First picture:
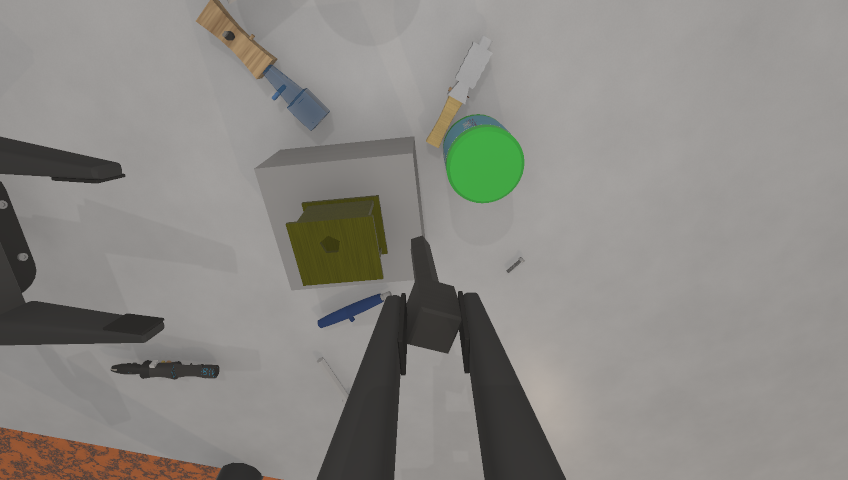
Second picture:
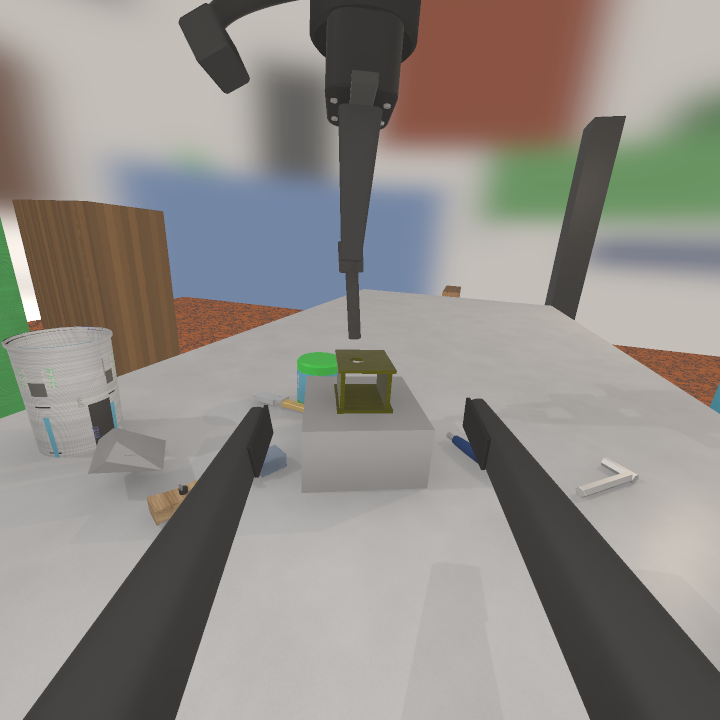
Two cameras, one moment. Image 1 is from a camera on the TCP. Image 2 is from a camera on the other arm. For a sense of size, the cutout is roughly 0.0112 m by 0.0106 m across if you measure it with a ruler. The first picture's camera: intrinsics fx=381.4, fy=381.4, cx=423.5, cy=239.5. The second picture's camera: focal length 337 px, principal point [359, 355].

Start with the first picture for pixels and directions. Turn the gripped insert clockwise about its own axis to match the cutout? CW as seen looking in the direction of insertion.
no

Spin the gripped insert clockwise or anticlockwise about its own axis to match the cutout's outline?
anticlockwise

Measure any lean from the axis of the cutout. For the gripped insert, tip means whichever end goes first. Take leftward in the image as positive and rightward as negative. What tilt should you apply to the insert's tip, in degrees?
-3.0°

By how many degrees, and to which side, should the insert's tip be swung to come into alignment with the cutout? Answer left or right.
3.0 degrees, right

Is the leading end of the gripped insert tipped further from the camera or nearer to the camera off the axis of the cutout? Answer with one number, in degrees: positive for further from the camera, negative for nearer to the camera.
6.2

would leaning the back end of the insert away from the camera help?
yes

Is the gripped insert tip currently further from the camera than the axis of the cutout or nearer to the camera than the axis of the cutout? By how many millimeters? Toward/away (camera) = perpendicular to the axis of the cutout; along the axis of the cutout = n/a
14.5 mm nearer

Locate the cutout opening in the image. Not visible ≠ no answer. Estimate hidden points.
[330, 245]

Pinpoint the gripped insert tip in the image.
[419, 244]

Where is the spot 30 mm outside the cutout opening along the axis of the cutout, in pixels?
[316, 274]

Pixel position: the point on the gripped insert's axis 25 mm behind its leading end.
[422, 264]

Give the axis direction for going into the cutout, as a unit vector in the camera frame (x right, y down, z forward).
[0.00, -0.45, 0.89]

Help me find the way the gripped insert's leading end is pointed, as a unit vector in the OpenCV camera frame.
[-0.08, -0.37, 0.93]

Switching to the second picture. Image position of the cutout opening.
[357, 360]

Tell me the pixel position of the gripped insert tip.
[354, 338]

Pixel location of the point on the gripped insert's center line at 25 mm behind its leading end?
[353, 309]

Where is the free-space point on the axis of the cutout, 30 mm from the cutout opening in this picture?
[359, 319]

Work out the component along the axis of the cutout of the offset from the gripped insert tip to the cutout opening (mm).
3.0

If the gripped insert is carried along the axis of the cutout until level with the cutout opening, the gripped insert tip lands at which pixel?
[354, 341]

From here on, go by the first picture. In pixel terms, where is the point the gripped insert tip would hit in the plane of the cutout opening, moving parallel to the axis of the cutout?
[419, 242]

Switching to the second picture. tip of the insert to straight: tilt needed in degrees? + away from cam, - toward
+4.4°

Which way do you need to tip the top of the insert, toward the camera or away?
toward
